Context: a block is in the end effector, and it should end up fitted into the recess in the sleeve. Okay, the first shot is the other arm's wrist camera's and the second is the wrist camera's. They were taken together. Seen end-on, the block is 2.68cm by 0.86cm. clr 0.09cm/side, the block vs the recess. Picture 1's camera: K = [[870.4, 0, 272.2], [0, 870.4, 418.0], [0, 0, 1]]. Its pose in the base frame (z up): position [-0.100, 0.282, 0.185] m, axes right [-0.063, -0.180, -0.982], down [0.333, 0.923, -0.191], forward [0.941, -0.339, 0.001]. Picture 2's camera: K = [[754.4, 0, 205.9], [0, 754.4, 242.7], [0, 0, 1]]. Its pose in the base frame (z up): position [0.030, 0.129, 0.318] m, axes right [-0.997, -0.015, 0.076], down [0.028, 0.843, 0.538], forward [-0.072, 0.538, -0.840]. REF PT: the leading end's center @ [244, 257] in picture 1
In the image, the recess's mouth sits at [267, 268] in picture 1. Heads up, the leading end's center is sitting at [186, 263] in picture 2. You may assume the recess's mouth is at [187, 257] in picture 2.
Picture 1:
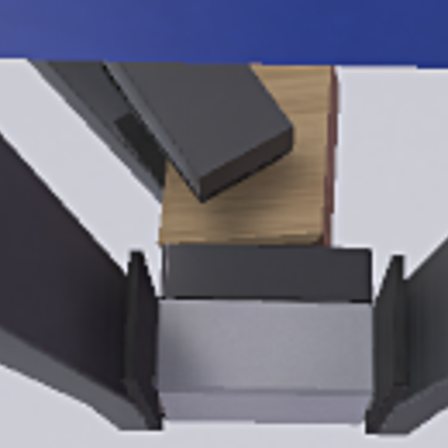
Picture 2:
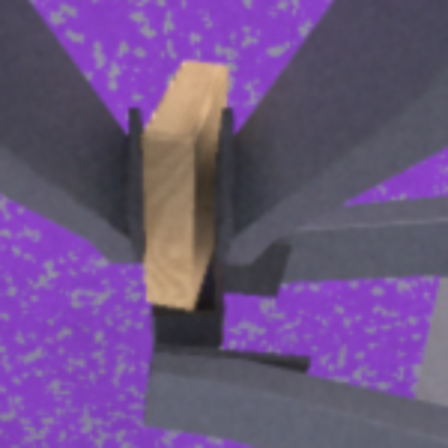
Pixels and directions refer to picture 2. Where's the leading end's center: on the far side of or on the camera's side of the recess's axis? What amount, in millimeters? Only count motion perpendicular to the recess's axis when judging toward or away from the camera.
camera's side, 4 mm
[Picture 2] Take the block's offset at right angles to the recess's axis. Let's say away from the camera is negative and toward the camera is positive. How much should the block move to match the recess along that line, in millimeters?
-4 mm
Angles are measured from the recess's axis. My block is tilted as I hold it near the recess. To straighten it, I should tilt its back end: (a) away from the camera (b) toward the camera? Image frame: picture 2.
b
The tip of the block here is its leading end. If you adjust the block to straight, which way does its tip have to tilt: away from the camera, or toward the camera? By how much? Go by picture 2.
Away from the camera, 3.1 degrees
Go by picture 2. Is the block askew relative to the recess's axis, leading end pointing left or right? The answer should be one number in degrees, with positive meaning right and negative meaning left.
+0.2
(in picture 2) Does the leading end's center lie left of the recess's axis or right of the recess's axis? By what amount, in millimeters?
0 mm
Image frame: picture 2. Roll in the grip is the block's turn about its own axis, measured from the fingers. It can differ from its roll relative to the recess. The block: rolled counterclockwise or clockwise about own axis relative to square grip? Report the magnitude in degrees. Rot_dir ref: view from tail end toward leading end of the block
clockwise, 14.1°
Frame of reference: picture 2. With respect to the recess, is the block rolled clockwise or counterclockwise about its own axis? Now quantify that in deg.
clockwise, 14.1°
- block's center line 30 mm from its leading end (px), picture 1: [257, 105]
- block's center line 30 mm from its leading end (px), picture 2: [187, 130]
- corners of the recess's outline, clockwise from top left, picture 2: [163, 212], [211, 212], [215, 309], [160, 309]
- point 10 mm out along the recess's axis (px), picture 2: [188, 220]
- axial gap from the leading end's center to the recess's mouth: 2 mm
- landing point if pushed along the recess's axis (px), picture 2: [186, 270]
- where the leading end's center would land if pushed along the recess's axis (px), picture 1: [243, 268]
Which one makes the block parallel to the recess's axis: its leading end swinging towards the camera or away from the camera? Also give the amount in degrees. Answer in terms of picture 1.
away, 0.2°
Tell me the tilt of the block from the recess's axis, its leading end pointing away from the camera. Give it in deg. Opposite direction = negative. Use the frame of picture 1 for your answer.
-0.2
